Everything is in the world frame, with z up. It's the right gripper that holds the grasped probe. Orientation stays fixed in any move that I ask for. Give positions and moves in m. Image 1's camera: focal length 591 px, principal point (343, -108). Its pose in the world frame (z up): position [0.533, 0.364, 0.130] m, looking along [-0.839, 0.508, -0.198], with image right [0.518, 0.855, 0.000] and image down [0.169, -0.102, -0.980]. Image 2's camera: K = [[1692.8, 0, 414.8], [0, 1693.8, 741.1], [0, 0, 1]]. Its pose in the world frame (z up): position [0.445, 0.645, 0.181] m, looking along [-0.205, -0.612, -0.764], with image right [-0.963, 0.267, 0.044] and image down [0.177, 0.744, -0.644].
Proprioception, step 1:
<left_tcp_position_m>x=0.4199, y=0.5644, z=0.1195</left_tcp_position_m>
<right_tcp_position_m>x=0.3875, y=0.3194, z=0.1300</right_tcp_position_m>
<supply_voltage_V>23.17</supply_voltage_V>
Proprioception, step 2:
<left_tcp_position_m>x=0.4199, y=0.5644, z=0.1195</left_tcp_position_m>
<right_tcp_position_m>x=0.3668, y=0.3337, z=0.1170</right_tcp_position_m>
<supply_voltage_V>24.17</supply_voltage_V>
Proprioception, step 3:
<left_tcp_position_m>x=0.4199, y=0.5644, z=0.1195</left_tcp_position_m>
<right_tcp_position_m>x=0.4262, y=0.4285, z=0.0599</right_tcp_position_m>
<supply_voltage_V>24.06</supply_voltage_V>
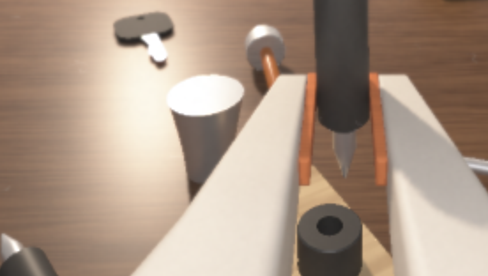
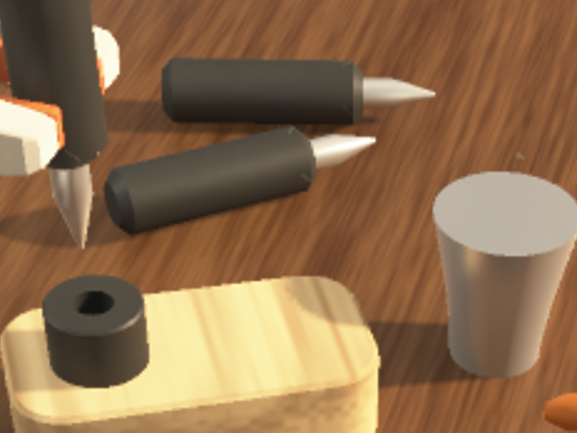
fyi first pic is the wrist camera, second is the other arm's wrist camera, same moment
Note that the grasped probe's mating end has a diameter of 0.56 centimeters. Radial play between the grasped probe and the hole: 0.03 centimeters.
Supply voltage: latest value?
24.06 V
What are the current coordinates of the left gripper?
x=0.4199, y=0.5644, z=0.1195
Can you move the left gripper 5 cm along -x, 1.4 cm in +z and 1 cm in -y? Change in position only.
x=-0.0500, y=-0.0100, z=0.0140
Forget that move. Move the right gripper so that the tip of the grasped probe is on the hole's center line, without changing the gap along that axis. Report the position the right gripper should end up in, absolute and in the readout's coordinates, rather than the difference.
x=0.4252, y=0.4249, z=0.0599
